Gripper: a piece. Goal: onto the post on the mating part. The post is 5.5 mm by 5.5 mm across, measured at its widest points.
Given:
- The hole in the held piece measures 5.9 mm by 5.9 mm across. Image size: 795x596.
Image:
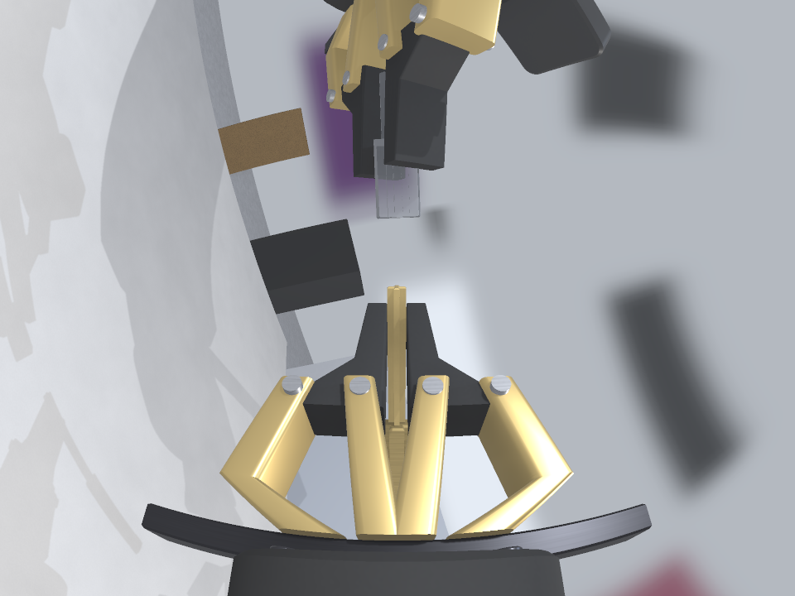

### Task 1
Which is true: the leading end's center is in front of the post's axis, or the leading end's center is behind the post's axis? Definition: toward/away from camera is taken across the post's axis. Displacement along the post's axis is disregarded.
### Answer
In front

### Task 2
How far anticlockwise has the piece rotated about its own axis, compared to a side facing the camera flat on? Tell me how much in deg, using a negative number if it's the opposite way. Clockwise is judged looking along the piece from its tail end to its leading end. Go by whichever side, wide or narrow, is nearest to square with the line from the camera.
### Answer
-1.1

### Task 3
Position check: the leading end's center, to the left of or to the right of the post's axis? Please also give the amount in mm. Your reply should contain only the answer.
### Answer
Right, 0.6 mm

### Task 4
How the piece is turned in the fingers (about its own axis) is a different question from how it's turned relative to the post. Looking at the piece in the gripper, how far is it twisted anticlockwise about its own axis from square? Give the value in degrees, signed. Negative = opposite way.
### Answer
-31.5

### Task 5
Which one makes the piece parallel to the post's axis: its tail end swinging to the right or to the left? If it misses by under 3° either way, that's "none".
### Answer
none

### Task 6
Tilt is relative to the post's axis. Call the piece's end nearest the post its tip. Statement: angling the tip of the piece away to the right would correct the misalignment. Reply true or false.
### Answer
false

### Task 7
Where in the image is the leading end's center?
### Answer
(398, 217)

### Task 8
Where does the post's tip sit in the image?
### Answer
(396, 286)

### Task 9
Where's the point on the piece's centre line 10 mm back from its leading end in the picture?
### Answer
(397, 180)

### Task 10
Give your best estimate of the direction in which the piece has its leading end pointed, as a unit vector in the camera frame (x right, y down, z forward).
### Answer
[0.04, 0.97, 0.26]

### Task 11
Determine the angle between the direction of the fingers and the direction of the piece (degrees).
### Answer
6.2°

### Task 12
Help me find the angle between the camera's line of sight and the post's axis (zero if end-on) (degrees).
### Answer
79.2°

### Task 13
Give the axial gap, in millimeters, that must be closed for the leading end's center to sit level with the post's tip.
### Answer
19.8 mm

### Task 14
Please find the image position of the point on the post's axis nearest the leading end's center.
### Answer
(396, 217)

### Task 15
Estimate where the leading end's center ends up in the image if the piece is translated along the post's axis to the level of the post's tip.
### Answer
(398, 289)
